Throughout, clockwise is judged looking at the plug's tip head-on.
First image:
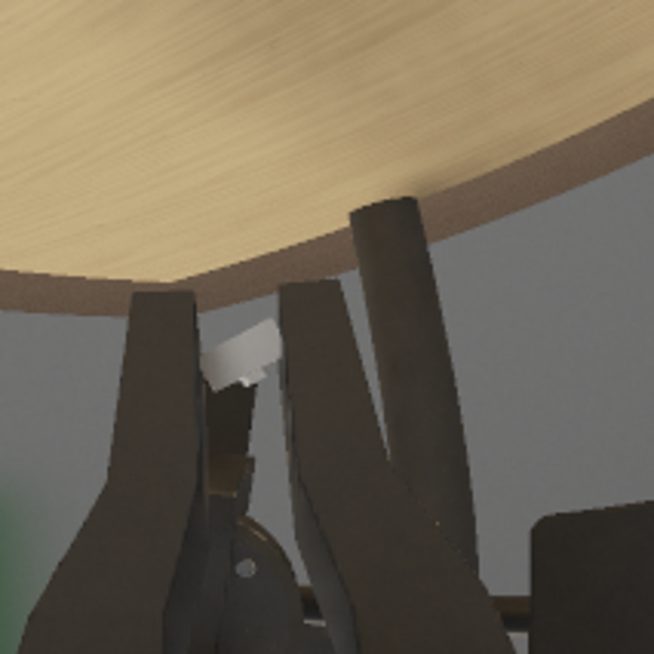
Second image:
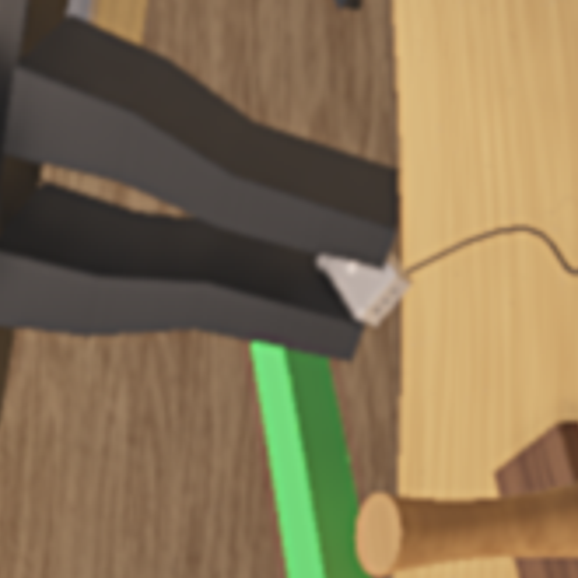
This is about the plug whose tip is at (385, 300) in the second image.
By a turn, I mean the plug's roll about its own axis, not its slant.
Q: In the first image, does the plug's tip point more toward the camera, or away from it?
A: Away
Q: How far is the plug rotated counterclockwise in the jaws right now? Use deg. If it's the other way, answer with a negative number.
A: -26
